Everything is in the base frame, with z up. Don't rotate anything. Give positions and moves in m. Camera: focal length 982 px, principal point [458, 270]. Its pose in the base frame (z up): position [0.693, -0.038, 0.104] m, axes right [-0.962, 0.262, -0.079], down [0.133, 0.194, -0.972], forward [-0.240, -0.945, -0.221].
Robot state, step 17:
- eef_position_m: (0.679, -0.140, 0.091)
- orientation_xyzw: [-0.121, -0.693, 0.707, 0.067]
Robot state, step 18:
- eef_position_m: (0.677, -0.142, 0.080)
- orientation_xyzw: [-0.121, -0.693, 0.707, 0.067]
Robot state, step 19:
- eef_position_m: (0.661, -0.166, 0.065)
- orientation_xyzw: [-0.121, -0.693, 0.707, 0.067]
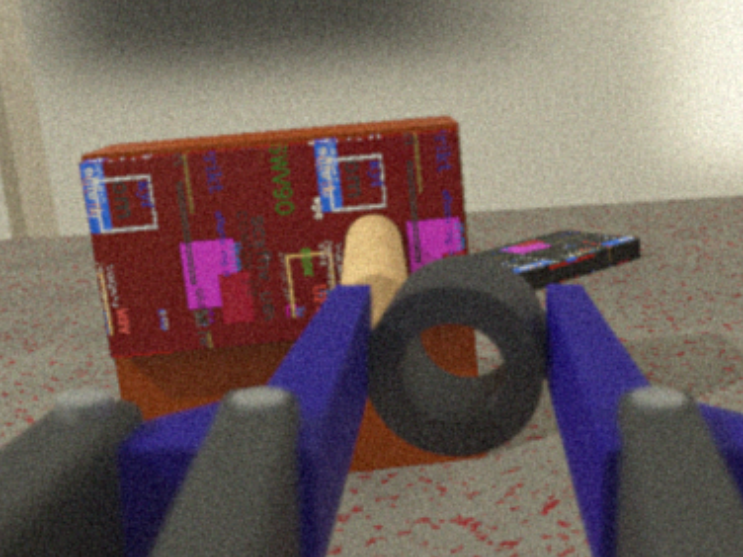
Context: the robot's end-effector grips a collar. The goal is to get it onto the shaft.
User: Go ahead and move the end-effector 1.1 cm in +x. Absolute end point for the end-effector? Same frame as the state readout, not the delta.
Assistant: (0.672, -0.166, 0.065)
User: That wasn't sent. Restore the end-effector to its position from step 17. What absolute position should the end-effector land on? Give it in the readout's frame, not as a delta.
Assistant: (0.679, -0.140, 0.091)
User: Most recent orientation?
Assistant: [-0.121, -0.693, 0.707, 0.067]
